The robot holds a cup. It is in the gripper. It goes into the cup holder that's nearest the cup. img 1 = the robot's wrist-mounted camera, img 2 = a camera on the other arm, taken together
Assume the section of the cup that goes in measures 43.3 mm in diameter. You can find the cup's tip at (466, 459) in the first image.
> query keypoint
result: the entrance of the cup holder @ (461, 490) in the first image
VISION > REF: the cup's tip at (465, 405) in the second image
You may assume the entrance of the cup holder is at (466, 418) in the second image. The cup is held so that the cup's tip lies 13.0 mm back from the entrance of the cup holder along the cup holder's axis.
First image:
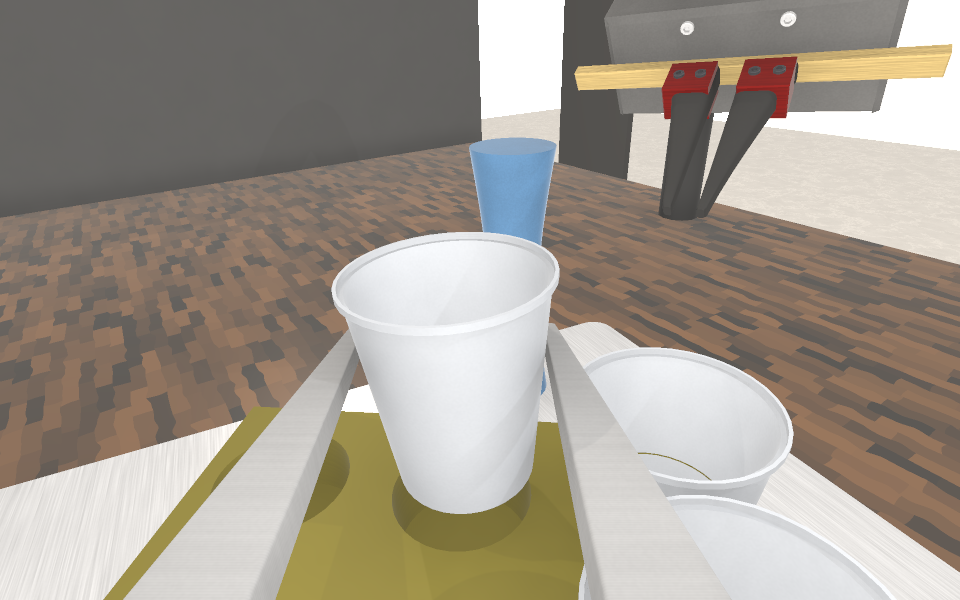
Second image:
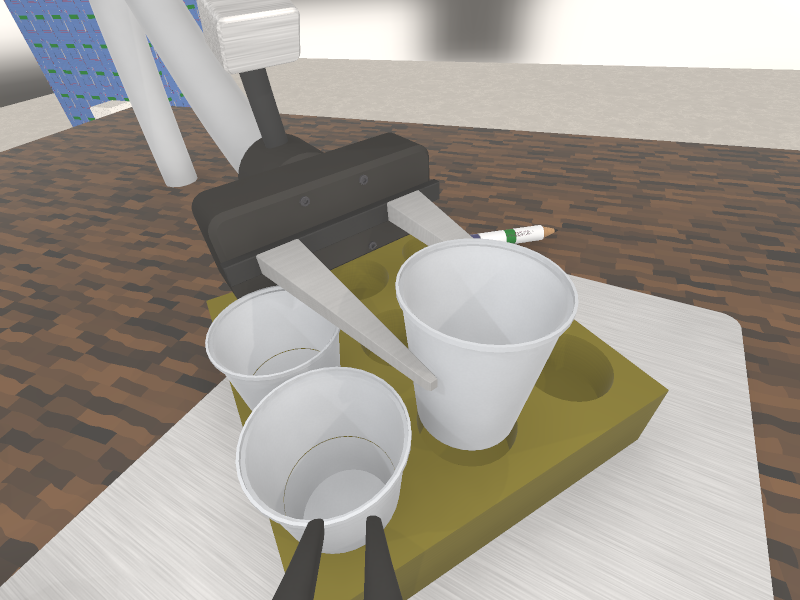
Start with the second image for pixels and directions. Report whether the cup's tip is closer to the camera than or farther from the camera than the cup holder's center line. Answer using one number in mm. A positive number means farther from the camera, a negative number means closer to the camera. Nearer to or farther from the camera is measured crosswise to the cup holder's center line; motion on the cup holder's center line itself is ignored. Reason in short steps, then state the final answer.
The second image: tip at (465, 405), cup holder at (466, 418)
The first image: tip at (466, 459), cup holder at (461, 490)
Let g be the gap along the axis, d the offset away from the second image's camera, and s the offset to the right in the second image
s ≈ -1.0 mm
In the second image it looks 5.4 mm out along the axis: 0.55 g + 0.83 d = 5.4
In the first image it looks 9.3 mm out along the axis: 0.68 g - 0.44 d + 0.58 s = 9.3
Solving: g = 13.1 mm, d = -2.2 mm
=> -2.2

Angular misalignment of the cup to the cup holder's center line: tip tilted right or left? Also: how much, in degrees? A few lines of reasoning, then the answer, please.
Tip at (465, 405)
50 mm back along its center line: (478, 322)
If it were straight, that would be at (474, 325)
The difference has a component of 3.7 px right
At about 2.78 px/mm, that's 3.7 / 2.78 = 1.3 mm
Its upper end leans asin(1.3 / 50) = 1° that way, so its tip points left
=> Left, 1°

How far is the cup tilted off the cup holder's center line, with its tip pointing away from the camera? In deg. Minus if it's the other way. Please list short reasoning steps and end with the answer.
If it were straight, the cup would be seen about 35° from end-on
It's seen about 37° from end-on
Its upper end leans 37 - 35 = 2° farther from the camera, so its tip points closer to the camera
=> -2

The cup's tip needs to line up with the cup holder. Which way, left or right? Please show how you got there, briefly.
Tip at (465, 405), cup holder at (466, 418)
Gap along the axis ≈ 13.0 mm
Pushed straight in, it lands at (463, 422)
Its miss has a component of 2.1 px left
Scale that way ≈ 2.18 px/mm
Offset = 2.1 / 2.18 = 1.0 mm
=> Right

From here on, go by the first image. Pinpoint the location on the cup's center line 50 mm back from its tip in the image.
(452, 328)

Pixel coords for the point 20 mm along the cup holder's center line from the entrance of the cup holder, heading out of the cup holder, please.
(458, 445)

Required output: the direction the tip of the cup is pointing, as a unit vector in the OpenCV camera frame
[0.07, 0.89, 0.46]

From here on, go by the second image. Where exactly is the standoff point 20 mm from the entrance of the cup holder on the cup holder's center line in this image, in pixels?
(469, 392)

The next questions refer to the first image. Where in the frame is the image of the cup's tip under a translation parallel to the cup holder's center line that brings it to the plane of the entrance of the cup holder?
(468, 488)

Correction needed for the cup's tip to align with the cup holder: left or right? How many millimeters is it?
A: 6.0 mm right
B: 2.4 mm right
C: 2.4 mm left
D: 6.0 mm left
C

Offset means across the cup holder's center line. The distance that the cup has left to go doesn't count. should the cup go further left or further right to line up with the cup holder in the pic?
further left
